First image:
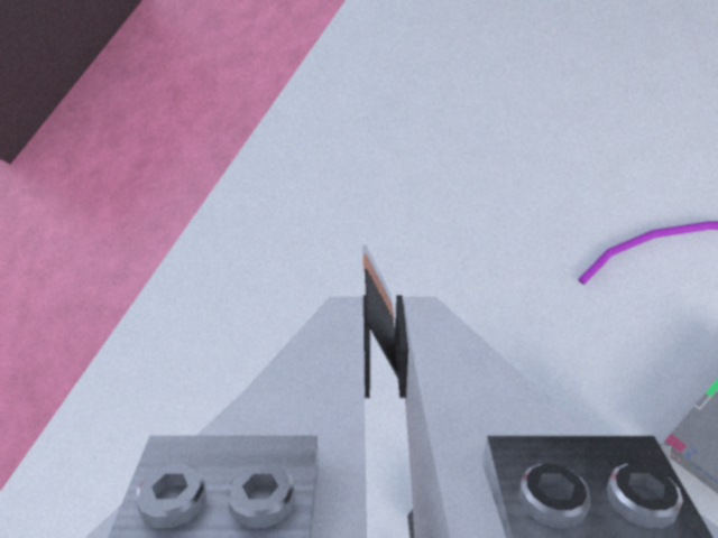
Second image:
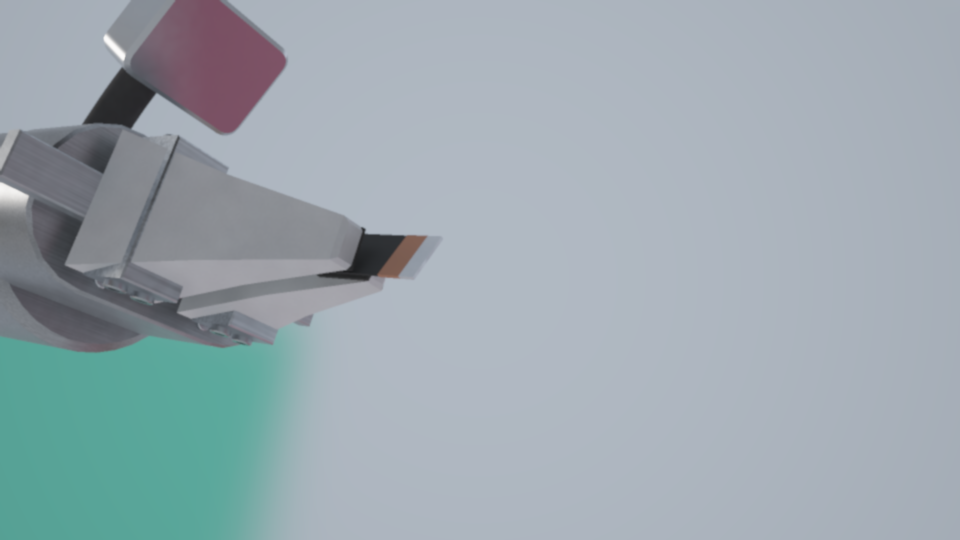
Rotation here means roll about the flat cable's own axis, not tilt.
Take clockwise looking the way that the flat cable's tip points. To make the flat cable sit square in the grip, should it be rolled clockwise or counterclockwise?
Clockwise

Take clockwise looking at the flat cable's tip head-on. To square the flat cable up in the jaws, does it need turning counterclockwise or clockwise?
Counterclockwise

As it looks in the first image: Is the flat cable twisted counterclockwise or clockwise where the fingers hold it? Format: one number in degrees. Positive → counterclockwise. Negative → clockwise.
25

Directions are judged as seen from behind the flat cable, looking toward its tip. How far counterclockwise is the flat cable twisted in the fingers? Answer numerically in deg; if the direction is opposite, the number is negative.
25
